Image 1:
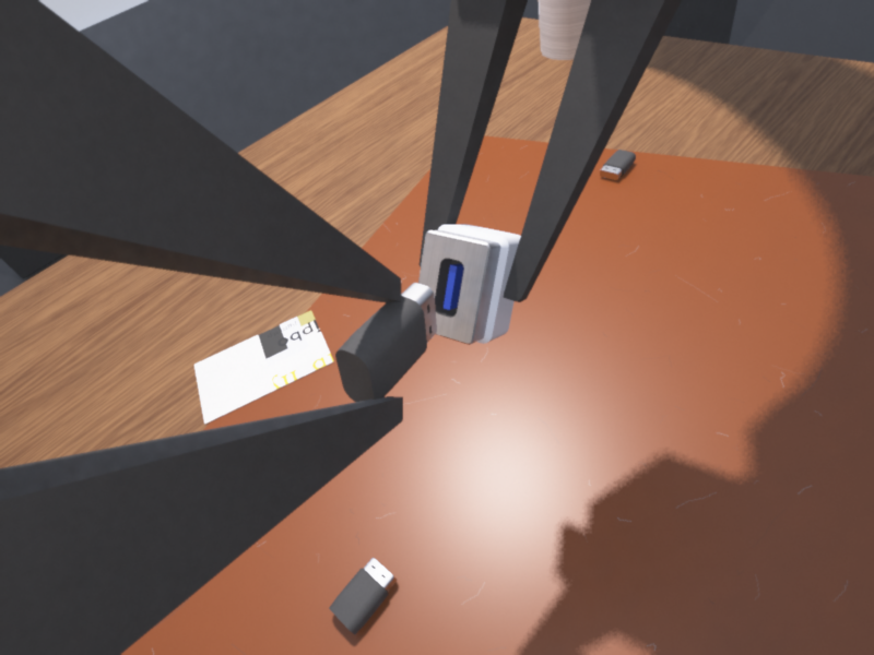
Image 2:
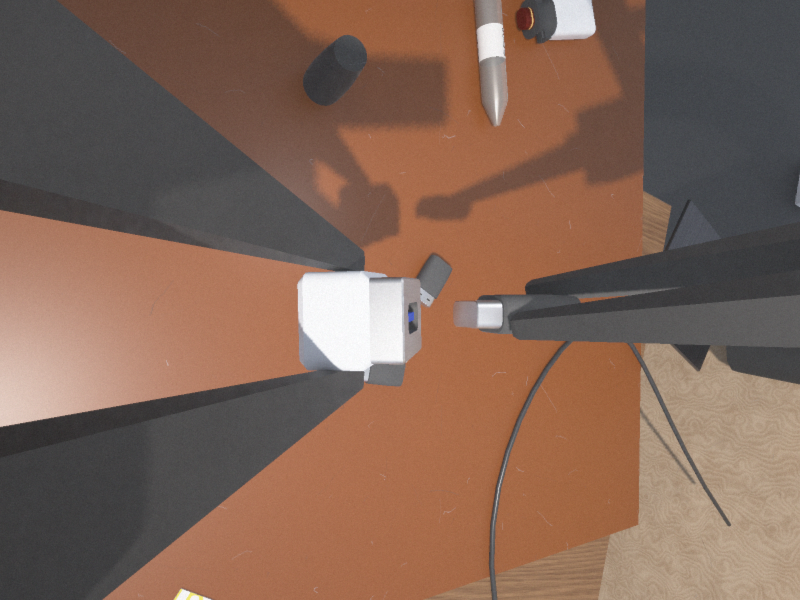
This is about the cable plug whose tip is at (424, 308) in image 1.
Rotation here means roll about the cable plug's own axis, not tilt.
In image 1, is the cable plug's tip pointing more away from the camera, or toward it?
away
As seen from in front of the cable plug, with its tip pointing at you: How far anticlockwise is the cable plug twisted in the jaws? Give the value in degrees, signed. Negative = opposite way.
24
